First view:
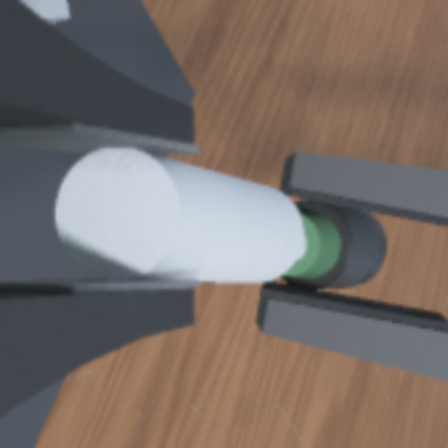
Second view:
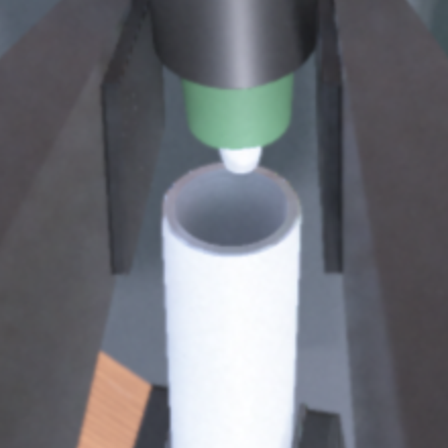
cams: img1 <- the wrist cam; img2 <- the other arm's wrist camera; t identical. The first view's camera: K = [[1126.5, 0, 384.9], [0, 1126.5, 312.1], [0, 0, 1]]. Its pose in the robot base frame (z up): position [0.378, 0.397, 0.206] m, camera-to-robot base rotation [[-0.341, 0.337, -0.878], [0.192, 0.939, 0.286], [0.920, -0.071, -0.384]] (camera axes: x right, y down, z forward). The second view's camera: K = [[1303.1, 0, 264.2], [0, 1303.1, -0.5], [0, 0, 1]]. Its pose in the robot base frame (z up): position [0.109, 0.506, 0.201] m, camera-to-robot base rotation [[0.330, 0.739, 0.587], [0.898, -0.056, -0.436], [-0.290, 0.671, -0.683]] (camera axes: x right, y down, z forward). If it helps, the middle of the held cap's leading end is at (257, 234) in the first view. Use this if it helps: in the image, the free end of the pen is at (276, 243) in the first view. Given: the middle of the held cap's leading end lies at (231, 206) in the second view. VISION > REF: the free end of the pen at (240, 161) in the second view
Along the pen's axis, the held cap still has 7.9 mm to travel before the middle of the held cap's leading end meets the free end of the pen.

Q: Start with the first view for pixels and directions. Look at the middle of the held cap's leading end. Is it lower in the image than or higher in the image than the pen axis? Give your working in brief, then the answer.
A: Leading end at (257, 234), pen at (276, 243)
Gap along the axis ≈ 7.9 mm
Pushed straight on, it lands at (273, 234)
Its miss has a component of 8.7 px toward the top of the picture
Scale that way ≈ 5.74 px/mm
Offset = 8.7 / 5.74 = 1.5 mm
Answer: Higher
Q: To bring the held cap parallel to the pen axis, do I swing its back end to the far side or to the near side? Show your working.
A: Leading end at (257, 234)
50 mm back along its center line: (128, 215)
If it were straight, that would be at (111, 225)
The difference has a component of 16.5 px to the near side
At about 7.28 px/mm, that's 16.5 / 7.28 = 2.3 mm
Its back end leans asin(2.3 / 50) = 3° that way, so its leading end points to the far side
Answer: Far side
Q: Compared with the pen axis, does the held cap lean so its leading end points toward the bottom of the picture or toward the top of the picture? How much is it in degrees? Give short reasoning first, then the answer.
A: Leading end at (257, 234)
50 mm back along its center line: (128, 215)
If it were straight, that would be at (111, 225)
The difference has a component of 11.3 px toward the top of the picture
At about 8.04 px/mm, that's 11.3 / 8.04 = 1.4 mm
Its back end leans asin(1.4 / 50) = 2° that way, so its leading end points toward the bottom of the picture
Answer: 2° down
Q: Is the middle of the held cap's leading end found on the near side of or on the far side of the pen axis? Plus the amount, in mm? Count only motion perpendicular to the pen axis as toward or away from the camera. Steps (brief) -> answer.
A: The first view: leading end at (257, 234), pen at (276, 243)
The second view: leading end at (231, 206), pen at (240, 161)
Let g be the gap along the axis, d the offset away from the first view's camera, and s the offset downward in the first view
s ≈ -1.5 mm
In the first view it looks 3.3 mm out along the axis: 0.35 g + 0.94 d + 0.01 s = 3.3
In the second view it looks 5.1 mm out along the axis: 0.73 g - 0.67 d + 0.14 s = 5.1
Solving: g = 7.8 mm, d = 0.6 mm
Answer: 0.6 mm to the far side
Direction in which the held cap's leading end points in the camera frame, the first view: [0.21, -0.02, 0.98]
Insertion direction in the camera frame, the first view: [0.25, -0.05, 0.97]
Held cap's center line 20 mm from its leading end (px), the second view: (231, 324)
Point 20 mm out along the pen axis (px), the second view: (246, 281)
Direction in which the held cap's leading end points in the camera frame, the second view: [0.01, -0.83, -0.56]
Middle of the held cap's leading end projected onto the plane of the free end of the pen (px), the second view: (228, 156)
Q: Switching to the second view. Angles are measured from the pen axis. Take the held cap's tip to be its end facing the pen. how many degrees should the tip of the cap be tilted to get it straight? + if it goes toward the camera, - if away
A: +2°
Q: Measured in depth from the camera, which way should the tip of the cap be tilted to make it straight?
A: Toward the camera
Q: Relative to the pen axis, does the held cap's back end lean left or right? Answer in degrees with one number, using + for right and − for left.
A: -2
